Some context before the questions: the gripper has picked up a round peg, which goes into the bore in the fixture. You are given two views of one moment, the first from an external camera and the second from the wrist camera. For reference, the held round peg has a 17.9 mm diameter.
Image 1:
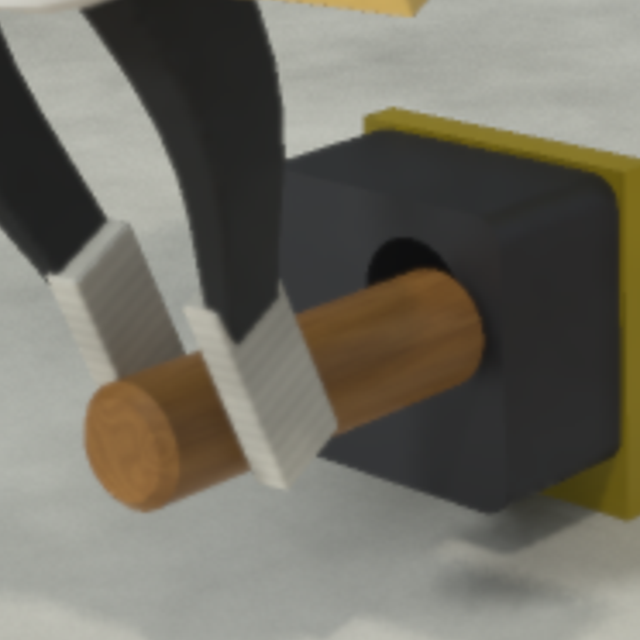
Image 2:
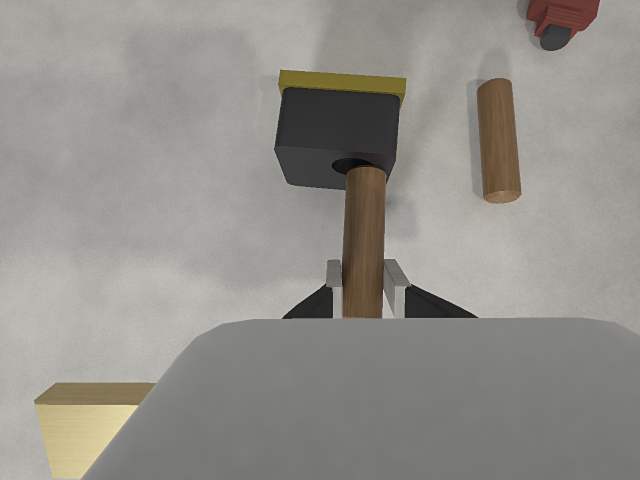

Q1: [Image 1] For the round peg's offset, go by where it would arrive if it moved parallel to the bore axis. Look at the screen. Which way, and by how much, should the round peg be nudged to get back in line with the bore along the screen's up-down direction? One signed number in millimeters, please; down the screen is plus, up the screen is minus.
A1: -5 mm

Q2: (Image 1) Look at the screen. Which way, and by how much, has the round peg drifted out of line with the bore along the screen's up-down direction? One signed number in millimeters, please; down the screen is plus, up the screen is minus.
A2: +5 mm

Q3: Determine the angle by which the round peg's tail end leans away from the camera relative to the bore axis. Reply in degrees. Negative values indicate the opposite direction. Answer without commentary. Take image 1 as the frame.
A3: -3

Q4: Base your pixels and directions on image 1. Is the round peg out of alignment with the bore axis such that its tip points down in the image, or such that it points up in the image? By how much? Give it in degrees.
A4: 0 deg

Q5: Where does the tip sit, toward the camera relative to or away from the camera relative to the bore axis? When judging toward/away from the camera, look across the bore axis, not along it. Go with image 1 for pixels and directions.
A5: Toward

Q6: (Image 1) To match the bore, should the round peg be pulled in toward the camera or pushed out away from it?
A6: Pushed out
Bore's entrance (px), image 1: [414, 301]
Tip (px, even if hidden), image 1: [443, 325]
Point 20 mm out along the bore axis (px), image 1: [321, 337]
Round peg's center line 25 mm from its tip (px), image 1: [331, 368]
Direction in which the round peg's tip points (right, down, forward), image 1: [0.71, -0.19, 0.68]
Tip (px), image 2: [366, 171]
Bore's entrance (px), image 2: [353, 167]
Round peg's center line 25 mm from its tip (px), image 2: [364, 224]
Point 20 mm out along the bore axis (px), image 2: [349, 210]
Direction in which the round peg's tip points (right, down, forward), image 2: [0.07, -0.97, 0.22]
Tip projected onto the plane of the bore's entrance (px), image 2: [366, 170]
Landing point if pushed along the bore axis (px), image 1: [445, 324]
